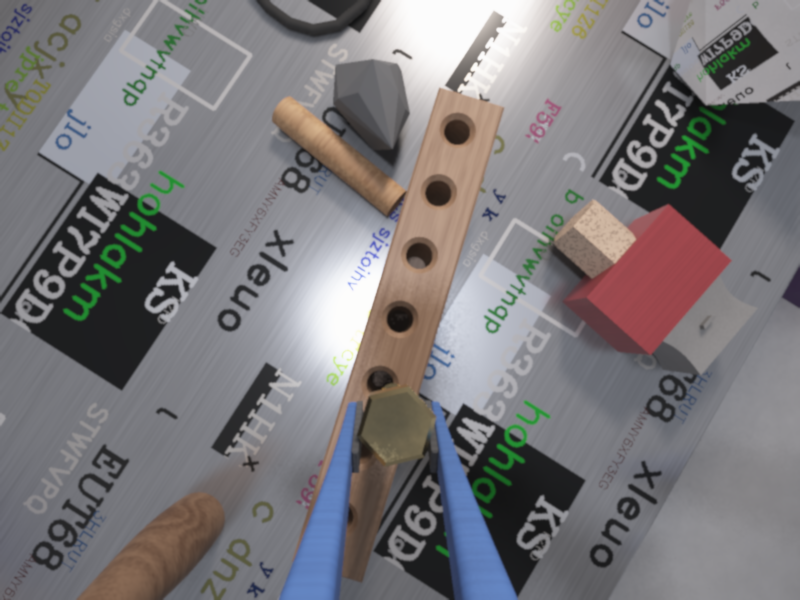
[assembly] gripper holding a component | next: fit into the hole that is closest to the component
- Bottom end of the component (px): [393, 397]
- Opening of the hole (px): [380, 384]
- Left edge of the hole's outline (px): [366, 384]
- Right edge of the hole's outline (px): [393, 384]
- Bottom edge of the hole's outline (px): [380, 398]
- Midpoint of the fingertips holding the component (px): [393, 409]
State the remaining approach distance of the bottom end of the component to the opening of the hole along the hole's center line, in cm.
Can't tell exactly when looking along the axis: probably 0 to 2 cm. A side view would settle it.
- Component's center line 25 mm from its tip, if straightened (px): [394, 408]
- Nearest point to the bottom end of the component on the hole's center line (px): [379, 389]
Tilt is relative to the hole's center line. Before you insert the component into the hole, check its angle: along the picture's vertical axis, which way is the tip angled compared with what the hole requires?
Down
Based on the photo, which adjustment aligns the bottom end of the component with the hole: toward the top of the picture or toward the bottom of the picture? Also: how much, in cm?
0.3 cm up
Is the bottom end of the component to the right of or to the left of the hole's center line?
Right
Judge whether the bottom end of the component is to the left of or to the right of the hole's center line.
Right
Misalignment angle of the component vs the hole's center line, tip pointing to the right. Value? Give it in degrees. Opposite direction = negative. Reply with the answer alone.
-0.1
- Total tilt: 2.2 degrees
